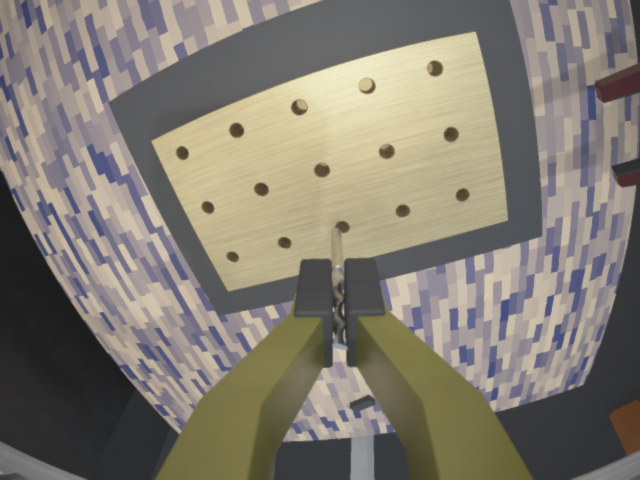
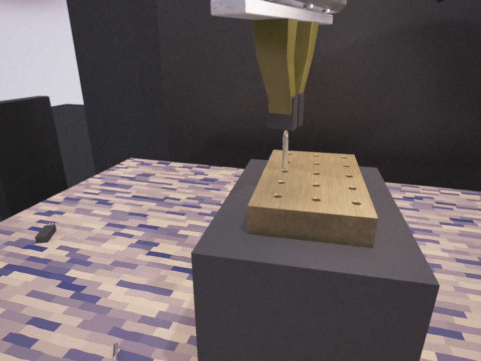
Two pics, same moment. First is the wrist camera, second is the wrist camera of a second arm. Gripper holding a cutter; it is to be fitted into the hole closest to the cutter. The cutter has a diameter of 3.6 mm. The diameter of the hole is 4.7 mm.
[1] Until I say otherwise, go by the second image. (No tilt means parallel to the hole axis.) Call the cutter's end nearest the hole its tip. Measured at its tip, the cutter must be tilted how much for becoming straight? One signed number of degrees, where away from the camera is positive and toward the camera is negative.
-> -2°

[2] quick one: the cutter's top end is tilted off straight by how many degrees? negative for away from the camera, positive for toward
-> +2°

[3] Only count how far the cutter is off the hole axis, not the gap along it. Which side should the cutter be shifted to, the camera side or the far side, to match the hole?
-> The camera side, 2 mm.

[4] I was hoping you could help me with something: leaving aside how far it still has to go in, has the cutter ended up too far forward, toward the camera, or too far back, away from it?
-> back

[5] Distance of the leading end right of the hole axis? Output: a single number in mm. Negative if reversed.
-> 0
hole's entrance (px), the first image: (342, 227)
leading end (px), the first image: (336, 232)
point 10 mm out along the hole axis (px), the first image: (341, 242)
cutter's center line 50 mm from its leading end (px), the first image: (339, 341)
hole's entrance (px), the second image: (284, 171)
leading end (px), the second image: (284, 167)
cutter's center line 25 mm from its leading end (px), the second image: (285, 132)
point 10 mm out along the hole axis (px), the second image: (285, 157)
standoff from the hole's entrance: 2 mm
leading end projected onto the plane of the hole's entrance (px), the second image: (284, 170)
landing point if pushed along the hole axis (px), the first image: (336, 229)
